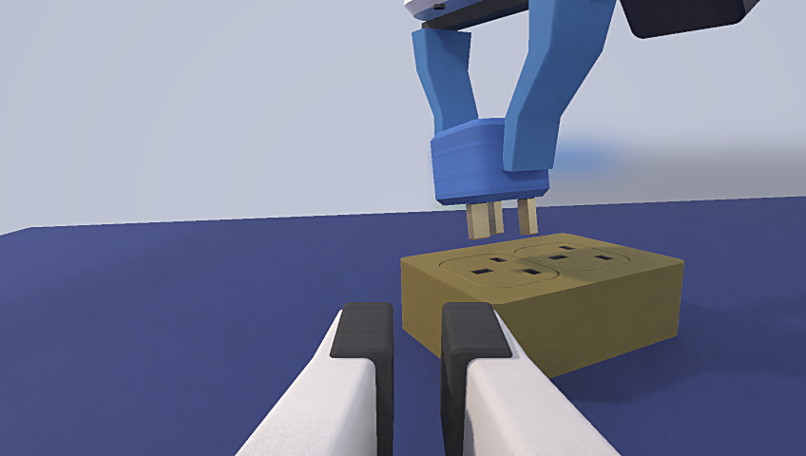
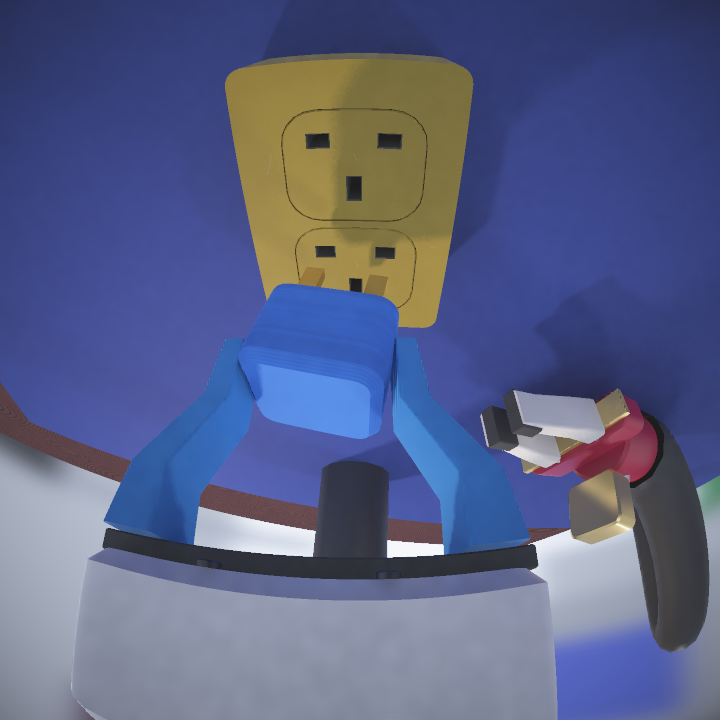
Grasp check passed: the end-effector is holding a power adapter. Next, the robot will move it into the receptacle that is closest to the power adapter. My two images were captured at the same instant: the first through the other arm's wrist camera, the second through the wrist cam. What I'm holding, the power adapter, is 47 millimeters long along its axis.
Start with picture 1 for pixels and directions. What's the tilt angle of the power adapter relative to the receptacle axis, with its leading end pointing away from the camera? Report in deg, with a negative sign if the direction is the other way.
-7

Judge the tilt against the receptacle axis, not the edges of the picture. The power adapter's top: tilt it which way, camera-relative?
Toward the camera.

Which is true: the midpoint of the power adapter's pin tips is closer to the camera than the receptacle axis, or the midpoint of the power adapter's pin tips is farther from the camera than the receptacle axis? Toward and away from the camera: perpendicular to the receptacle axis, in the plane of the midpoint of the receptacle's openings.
farther

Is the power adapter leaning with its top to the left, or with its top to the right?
Top to the left

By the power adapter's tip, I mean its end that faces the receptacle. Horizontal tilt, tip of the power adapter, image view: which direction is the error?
Right
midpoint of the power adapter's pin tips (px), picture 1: [493, 236]
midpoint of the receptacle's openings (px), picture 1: [496, 268]
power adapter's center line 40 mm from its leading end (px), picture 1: [485, 142]
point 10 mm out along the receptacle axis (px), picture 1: [497, 245]
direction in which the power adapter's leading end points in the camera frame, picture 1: [0.10, 0.99, 0.05]
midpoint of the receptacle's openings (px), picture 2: [355, 272]
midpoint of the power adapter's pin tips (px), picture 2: [347, 295]
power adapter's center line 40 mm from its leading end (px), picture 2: [315, 385]
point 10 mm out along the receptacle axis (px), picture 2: [353, 288]
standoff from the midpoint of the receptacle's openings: 13.8 mm
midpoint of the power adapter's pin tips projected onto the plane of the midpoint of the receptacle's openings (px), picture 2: [350, 272]
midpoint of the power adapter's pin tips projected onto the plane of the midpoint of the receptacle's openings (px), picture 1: [493, 267]

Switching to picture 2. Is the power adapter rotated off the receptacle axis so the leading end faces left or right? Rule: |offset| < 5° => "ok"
right

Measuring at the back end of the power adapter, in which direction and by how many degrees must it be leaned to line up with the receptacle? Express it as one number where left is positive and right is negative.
-9°
